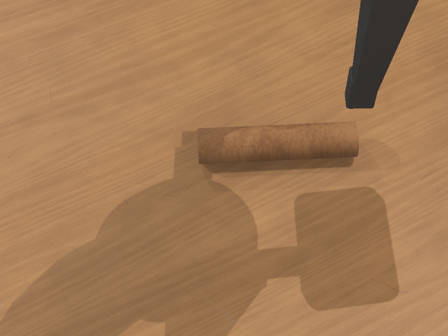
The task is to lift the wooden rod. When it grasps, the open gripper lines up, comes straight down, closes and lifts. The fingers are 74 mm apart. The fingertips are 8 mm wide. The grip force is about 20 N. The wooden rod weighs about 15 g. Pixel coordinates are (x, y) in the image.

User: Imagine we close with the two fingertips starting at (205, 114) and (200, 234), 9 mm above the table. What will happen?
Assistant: It's held firmly, and lifts cleanly.
